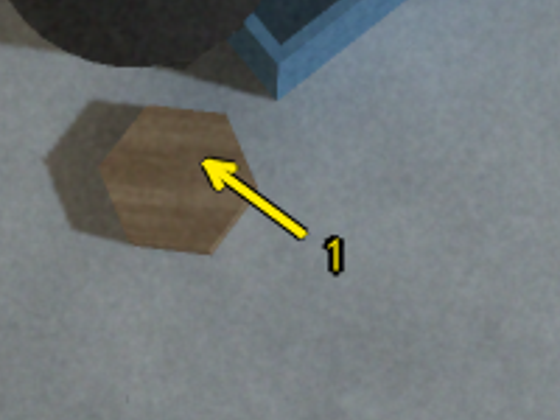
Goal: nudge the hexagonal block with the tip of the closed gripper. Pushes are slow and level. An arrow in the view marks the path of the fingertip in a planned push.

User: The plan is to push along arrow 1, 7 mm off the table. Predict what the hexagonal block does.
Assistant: It slides, and turns counterclockwise by about 30° (seen from above).
